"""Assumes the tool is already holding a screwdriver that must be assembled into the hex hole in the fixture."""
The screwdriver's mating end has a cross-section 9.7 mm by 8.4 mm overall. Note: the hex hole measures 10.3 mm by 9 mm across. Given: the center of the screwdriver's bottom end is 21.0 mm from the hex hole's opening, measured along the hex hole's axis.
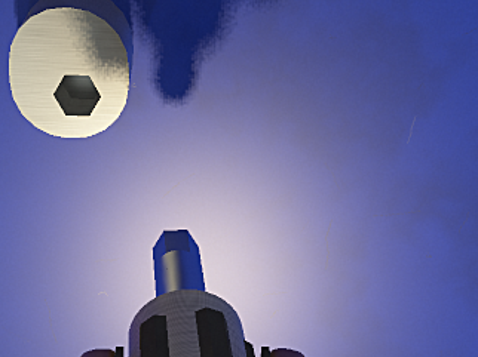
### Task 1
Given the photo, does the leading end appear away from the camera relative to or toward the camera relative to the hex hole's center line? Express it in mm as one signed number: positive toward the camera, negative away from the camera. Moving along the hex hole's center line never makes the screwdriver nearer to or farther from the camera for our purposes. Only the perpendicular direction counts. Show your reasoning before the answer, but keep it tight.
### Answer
Leading end at (175, 246), hex hole at (77, 95)
Gap along the axis ≈ 21.0 mm
Pushed straight in, it lands at (176, 205)
Its miss has a component of 91.9 px away from the camera
Scale that way ≈ 4.27 px/mm
Offset = 91.9 / 4.27 = 21.5 mm
Answer: -21.5
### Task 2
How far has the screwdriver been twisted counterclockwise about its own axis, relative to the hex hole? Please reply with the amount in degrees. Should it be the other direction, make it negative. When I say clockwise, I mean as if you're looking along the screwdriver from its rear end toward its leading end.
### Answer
3
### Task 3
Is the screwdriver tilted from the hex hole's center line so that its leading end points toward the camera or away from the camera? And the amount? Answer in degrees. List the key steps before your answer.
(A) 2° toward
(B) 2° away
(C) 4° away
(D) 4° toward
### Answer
If it were straight, the screwdriver would be seen about 26° from end-on
It's seen about 30° from end-on
Its rear end leans 30 - 26 = 4° away from the camera, so its leading end points toward the camera
Answer: D
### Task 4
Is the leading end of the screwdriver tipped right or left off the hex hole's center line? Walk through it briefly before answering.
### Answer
Leading end at (175, 246)
30 mm back along its center line: (184, 327)
If it were straight, that would be at (173, 319)
The difference has a component of 12.8 px right
At about 5.42 px/mm, that's 12.8 / 5.42 = 2.4 mm
Its rear end leans asin(2.4 / 30) = 5° that way, so its leading end points left
Answer: left
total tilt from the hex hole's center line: 5°
